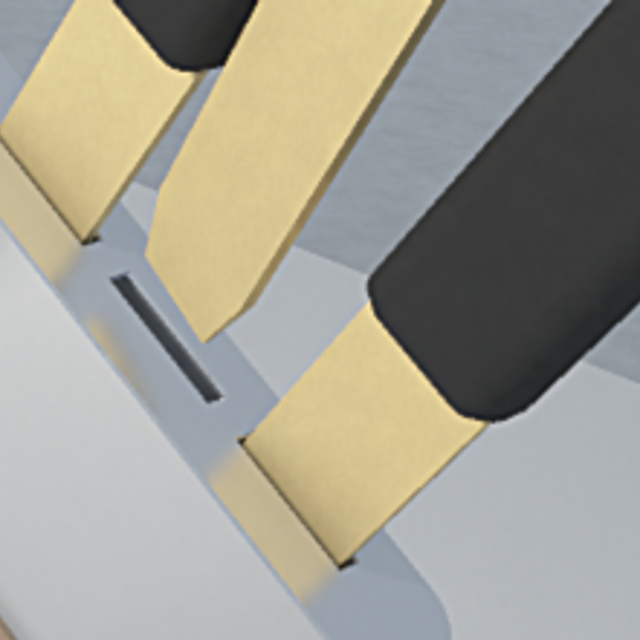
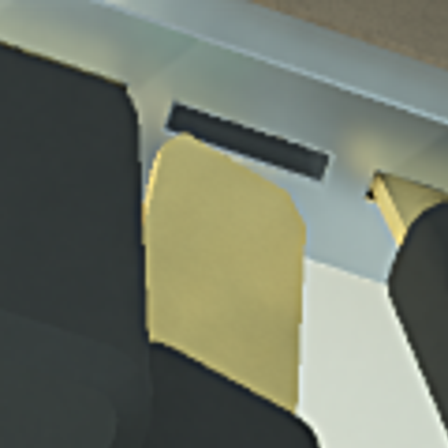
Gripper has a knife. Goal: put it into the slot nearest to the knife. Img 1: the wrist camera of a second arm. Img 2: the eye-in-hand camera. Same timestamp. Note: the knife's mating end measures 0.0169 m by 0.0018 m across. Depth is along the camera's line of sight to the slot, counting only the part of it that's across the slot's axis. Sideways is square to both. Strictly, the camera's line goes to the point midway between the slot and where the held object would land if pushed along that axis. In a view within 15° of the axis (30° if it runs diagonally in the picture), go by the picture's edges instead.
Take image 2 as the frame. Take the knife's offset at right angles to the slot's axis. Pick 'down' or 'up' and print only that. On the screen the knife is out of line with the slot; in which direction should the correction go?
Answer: up

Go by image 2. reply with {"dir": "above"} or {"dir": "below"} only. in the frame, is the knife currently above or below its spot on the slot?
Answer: {"dir": "below"}

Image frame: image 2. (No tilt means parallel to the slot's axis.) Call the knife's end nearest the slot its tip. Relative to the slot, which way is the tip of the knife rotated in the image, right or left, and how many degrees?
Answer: Right, 5 degrees

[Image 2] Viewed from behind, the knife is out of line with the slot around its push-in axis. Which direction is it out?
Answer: Clockwise

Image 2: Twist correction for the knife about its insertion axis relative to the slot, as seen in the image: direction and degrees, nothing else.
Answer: counterclockwise 10°

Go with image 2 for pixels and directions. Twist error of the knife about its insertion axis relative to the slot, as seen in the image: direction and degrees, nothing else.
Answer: clockwise 10°

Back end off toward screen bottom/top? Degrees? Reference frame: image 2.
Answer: Toward screen bottom, 6°

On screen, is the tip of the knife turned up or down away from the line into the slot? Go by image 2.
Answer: up

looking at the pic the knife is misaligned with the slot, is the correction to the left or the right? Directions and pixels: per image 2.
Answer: to the right

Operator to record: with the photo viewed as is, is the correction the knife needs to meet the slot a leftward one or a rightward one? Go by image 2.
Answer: Rightward
